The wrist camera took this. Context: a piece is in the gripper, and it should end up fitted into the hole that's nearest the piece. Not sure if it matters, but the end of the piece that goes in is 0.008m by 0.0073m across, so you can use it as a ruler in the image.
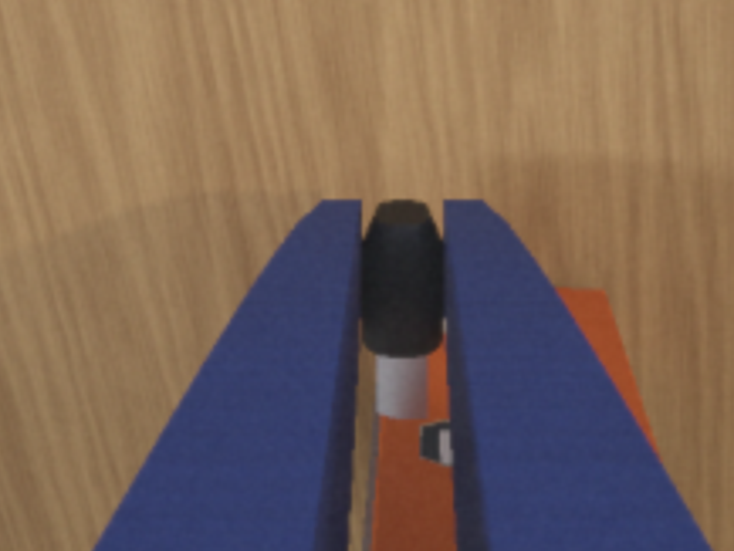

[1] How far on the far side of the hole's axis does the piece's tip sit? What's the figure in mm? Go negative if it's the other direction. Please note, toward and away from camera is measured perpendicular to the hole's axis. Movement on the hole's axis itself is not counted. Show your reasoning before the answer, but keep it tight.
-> Tip at [402, 400], hole at [448, 442]
Gap along the axis ≈ 4.6 mm
Pushed straight in, it lands at [401, 425]
Its miss has a component of 13.7 px further from the camera
Scale that way ≈ 4.88 px/mm
Offset = 13.7 / 4.88 = 2.8 mm
Answer: 2.8
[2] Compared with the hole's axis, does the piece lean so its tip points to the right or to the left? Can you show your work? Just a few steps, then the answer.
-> Tip at [402, 400]
30 mm back along its center line: [402, 227]
If it were straight, that would be at [408, 224]
The difference has a component of 5.9 px to the left
At about 7.13 px/mm, that's 5.9 / 7.13 = 0.8 mm
Its back end leans asin(0.8 / 30) = 2° that way, so its tip points to the right
Answer: right
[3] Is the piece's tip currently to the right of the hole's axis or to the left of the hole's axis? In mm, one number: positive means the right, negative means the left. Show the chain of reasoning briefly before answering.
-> Tip at [402, 400], hole at [448, 442]
Gap along the axis ≈ 4.6 mm
Pushed straight in, it lands at [401, 425]
Its miss has a component of 47.1 px to the left
Scale that way ≈ 6.63 px/mm
Offset = 47.1 / 6.63 = 7.1 mm
Answer: -7.1
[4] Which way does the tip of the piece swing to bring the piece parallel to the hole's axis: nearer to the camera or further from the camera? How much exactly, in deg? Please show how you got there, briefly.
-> If it were straight, the piece would be seen about 50° from end-on
It's seen about 48° from end-on
Its back end leans 50 - 48 = 2° nearer to the camera, so its tip points further from the camera
Answer: 2° nearer
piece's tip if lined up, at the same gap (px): [449, 417]
